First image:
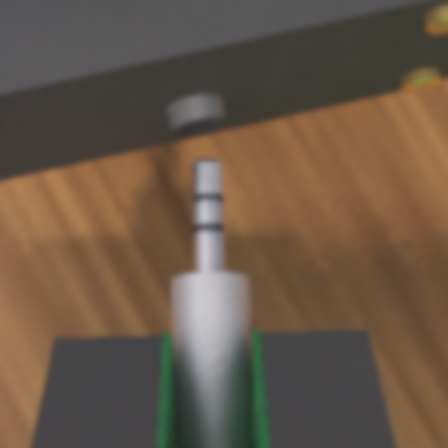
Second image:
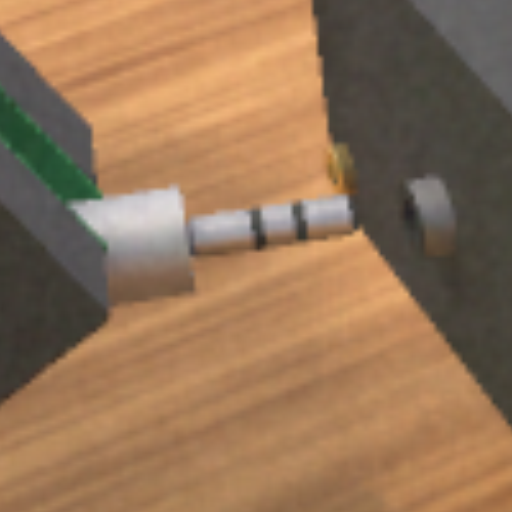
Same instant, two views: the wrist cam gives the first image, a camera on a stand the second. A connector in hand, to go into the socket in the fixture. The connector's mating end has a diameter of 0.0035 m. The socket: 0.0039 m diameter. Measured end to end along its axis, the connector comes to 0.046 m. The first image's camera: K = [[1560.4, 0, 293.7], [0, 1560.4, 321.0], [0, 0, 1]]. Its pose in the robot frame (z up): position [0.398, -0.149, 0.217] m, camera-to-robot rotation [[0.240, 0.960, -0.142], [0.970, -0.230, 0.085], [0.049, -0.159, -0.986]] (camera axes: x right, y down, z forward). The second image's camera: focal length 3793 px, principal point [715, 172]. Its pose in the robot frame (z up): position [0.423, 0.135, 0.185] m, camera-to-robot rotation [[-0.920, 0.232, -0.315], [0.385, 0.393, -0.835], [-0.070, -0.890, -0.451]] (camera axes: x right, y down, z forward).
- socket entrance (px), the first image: [199, 126]
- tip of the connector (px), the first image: [206, 160]
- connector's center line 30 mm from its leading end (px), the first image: [214, 418]
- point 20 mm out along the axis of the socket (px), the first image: [239, 289]
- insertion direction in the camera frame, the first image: [-0.24, -0.96, 0.14]
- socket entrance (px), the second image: [411, 221]
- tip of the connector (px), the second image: [355, 213]
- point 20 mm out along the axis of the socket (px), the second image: [181, 279]
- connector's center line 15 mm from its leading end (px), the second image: [175, 241]
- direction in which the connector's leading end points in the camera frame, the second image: [0.98, -0.15, 0.13]
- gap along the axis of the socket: 5 mm
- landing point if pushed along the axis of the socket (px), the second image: [408, 200]
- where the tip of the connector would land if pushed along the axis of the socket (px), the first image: [197, 122]

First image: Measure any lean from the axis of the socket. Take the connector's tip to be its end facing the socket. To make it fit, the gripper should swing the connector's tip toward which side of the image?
Left

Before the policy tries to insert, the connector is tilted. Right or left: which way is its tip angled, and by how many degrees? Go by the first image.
Right, 12 degrees

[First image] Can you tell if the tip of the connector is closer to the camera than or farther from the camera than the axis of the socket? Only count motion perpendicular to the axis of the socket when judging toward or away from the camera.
closer

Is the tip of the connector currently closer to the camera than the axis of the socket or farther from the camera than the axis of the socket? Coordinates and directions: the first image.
closer
